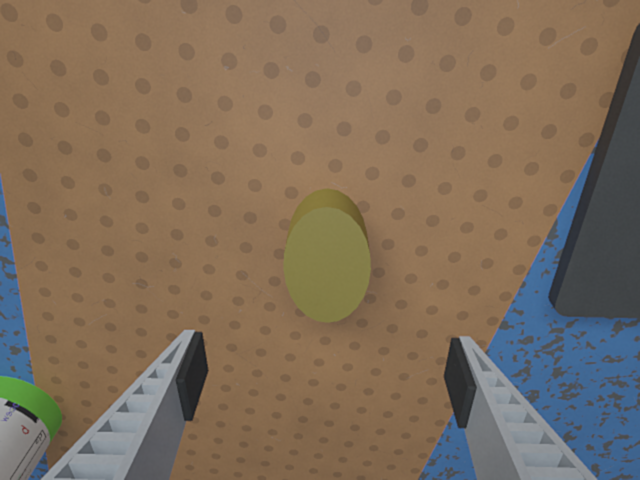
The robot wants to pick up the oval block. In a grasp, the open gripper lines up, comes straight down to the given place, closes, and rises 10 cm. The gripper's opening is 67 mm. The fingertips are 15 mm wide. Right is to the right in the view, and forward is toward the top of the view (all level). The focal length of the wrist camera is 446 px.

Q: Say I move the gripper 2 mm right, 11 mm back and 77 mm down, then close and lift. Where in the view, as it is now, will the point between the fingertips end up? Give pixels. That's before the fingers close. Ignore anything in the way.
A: [332, 246]

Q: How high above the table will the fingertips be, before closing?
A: 23 mm

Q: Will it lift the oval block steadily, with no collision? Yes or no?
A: No
